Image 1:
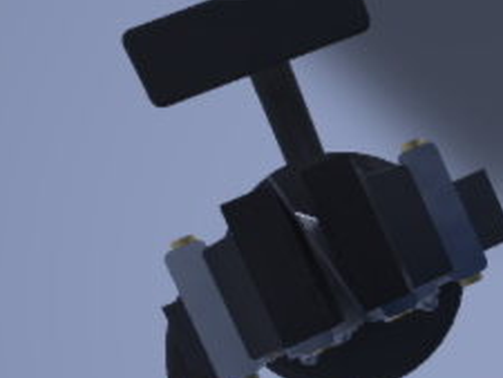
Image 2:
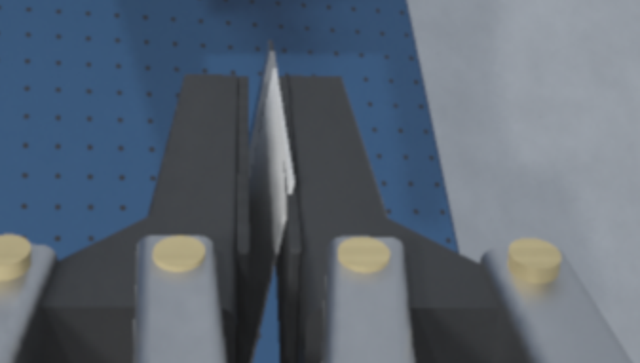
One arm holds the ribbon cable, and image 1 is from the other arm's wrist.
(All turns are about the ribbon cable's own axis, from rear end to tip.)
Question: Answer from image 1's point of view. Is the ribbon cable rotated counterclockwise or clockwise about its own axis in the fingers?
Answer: counterclockwise
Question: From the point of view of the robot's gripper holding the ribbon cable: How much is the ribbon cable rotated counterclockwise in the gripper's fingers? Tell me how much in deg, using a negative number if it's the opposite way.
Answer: -10
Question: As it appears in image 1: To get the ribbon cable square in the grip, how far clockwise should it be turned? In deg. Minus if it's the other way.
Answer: 10
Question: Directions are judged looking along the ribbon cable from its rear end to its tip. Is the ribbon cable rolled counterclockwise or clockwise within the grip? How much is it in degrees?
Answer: 10° clockwise
